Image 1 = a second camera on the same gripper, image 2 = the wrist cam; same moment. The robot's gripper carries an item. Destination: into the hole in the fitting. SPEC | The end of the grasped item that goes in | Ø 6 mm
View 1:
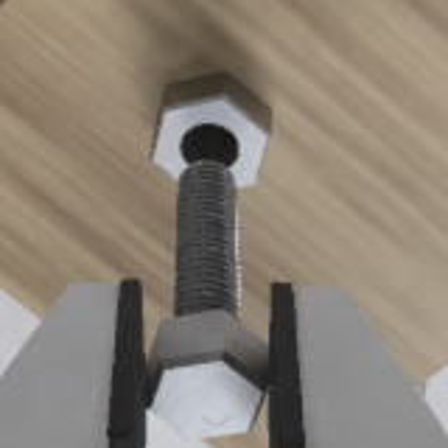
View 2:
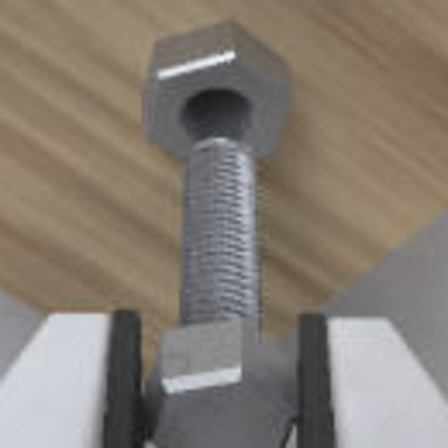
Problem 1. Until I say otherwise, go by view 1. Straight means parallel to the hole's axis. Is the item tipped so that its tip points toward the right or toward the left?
Its tip points toward the left.
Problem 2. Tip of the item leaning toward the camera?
Yes
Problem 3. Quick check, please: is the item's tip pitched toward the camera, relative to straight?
Yes
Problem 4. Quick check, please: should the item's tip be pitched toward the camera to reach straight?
No
